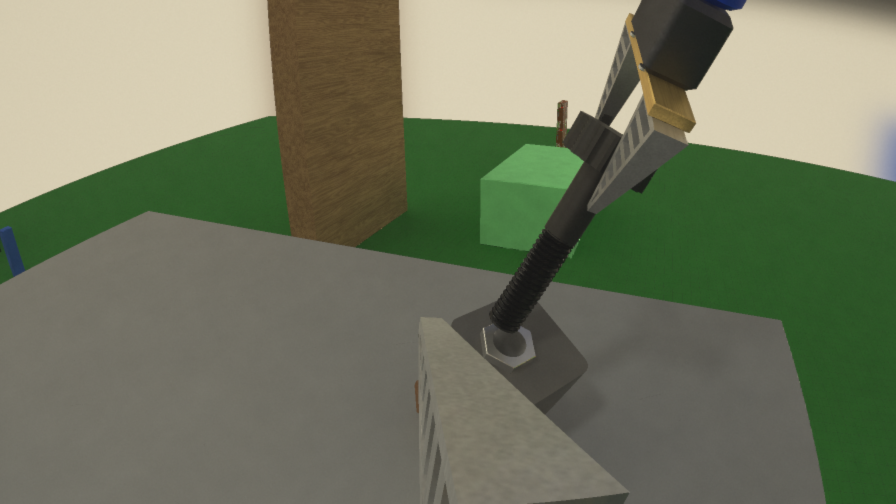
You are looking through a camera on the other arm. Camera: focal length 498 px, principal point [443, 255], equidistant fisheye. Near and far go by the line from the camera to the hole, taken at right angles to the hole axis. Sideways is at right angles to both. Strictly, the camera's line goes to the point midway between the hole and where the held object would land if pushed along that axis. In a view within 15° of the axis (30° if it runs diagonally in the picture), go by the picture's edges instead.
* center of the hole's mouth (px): [509, 341]
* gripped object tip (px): [503, 322]
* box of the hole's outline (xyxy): [492, 327, 526, 357]
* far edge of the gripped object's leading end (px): [506, 316]
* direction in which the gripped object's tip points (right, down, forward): [-0.44, 0.80, 0.41]
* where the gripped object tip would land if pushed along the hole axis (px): [497, 331]
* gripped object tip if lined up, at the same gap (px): [515, 333]

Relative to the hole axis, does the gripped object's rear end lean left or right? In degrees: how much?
right, 2.7°

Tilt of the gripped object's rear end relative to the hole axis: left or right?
right

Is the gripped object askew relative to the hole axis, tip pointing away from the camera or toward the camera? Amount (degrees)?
toward, 21.4°

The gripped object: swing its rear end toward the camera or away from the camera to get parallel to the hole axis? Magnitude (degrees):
toward, 21.4°

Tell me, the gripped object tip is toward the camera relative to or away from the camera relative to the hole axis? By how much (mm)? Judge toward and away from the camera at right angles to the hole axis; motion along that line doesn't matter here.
away, 2.0 mm

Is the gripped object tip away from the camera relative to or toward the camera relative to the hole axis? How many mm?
away, 2.0 mm
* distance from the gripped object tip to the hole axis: 9.4 mm
